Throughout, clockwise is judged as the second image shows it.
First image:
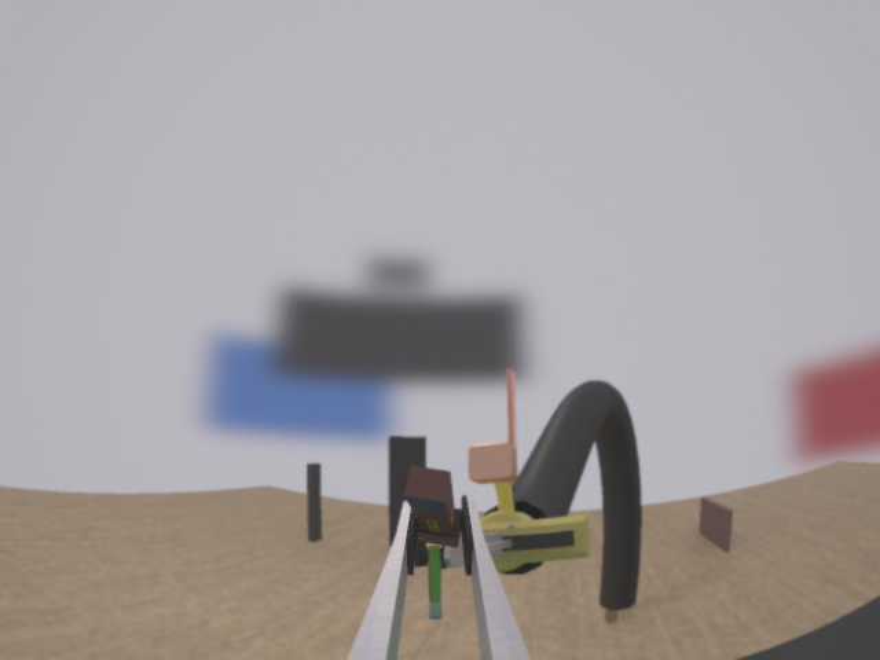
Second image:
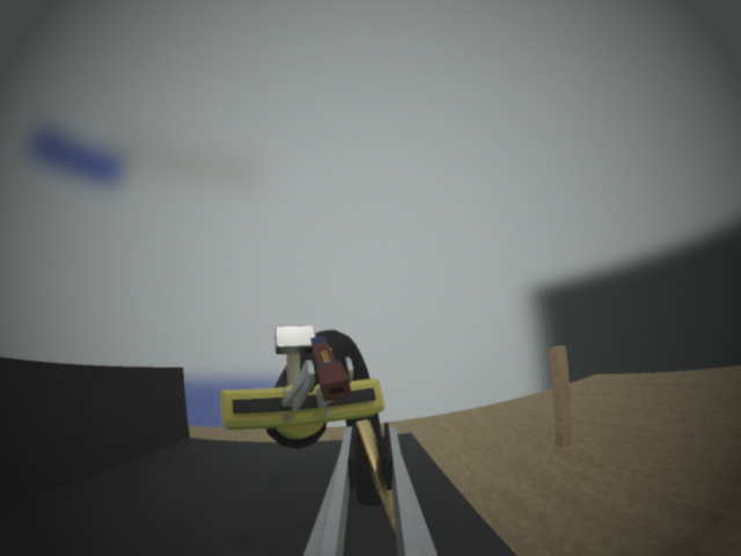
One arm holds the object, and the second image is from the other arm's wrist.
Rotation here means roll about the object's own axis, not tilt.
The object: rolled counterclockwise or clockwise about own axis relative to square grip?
Counterclockwise
